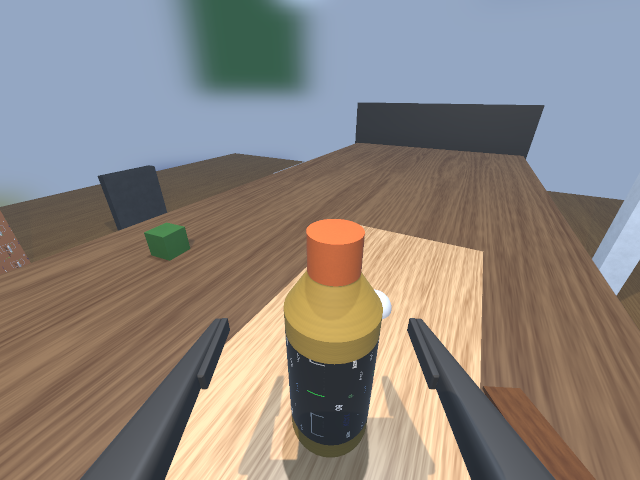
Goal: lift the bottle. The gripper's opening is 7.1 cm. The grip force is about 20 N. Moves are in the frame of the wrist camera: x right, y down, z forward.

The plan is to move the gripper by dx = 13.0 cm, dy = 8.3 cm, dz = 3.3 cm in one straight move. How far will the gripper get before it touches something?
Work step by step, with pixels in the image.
Path of the gripper's tip: [318, 323] to [570, 465]
Height above the table: 12.7 cm to 3.9 cm
Nothing is in the way.
Answer: All the way
